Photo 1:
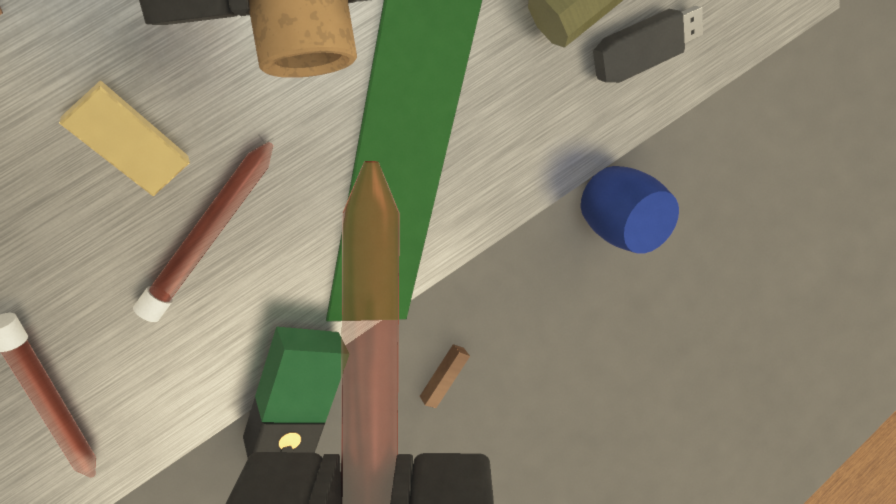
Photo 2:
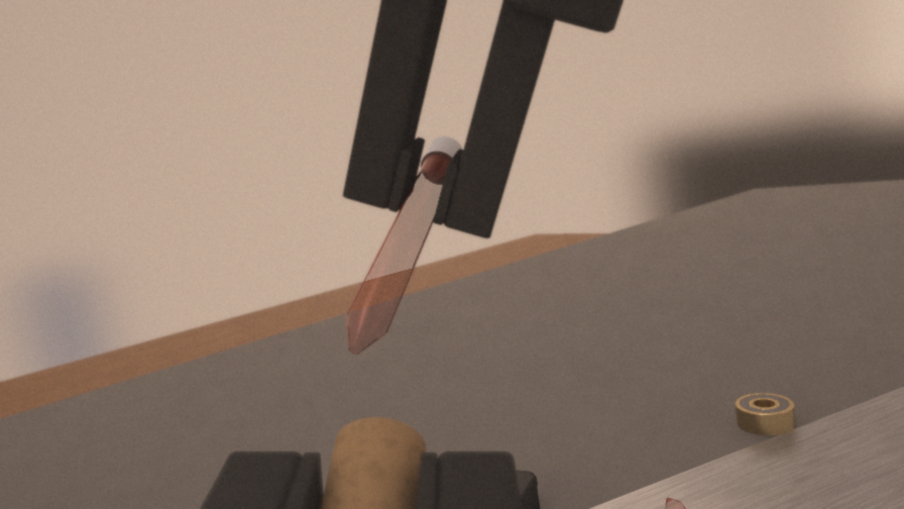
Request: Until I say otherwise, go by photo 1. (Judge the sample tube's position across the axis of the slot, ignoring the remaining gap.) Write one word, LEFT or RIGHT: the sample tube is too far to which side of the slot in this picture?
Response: RIGHT
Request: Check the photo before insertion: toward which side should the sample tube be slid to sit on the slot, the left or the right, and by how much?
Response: The left, 6 mm
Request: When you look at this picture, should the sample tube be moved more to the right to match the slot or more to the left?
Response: left
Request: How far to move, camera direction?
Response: 4 mm away from the camera.
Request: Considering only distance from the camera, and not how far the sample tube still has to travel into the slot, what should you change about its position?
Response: Move it farther from the camera
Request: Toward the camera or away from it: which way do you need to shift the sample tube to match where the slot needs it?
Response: Away
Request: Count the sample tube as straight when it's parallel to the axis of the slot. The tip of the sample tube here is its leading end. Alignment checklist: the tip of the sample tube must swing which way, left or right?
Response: left
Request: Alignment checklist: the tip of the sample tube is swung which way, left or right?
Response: right
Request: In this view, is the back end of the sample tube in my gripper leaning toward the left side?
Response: Yes
